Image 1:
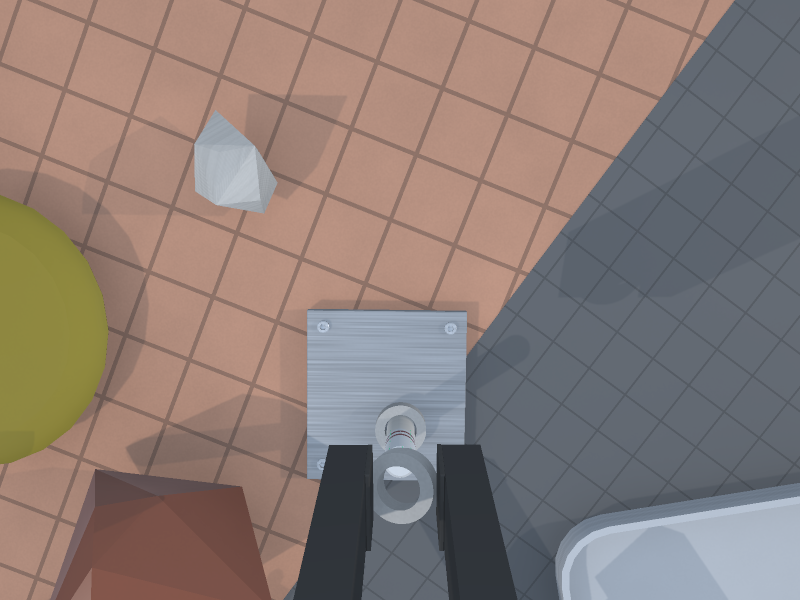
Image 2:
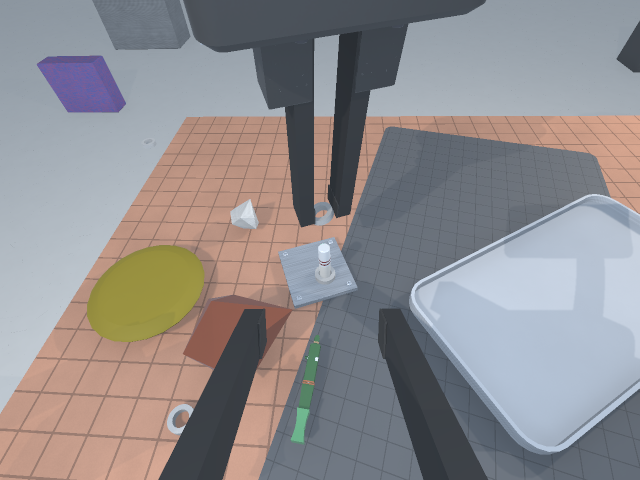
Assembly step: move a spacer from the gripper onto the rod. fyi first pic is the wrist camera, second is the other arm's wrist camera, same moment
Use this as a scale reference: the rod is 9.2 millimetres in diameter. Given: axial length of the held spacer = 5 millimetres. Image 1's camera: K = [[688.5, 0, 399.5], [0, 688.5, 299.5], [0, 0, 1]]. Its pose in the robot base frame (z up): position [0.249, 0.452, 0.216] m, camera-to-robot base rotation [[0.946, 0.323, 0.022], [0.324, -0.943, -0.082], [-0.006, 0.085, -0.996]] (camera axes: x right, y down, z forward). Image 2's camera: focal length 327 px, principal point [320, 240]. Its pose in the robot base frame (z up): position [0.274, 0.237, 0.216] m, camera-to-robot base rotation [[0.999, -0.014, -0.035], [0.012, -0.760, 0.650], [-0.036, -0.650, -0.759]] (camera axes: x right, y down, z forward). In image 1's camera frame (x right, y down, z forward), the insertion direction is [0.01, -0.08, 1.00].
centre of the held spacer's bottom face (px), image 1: [404, 481]
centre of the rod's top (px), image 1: [400, 463]
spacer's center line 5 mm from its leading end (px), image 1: [398, 488]
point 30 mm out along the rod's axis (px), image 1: [399, 503]
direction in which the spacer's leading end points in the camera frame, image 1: [0.28, -0.06, 0.96]
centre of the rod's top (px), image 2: [323, 247]
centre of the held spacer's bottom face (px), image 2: [322, 216]
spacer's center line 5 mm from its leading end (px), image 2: [320, 211]
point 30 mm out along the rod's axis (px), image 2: [322, 219]
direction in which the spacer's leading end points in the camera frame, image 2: [0.30, 0.56, 0.77]
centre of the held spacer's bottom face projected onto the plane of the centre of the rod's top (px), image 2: [323, 242]
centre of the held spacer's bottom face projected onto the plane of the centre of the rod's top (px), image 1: [404, 446]
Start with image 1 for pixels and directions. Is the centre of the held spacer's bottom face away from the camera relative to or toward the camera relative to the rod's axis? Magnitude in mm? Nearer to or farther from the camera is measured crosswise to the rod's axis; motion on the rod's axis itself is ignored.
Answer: toward, 4.7 mm
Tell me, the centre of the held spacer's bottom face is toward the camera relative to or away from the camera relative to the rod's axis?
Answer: toward
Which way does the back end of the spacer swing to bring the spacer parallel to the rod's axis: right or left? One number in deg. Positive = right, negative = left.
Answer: 16
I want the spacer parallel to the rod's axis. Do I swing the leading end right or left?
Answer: left
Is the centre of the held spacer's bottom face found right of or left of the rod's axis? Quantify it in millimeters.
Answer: right, 1.2 mm
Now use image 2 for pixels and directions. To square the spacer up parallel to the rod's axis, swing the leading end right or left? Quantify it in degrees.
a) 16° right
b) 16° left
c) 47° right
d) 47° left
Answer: b
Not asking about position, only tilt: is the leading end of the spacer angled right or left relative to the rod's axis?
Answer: right
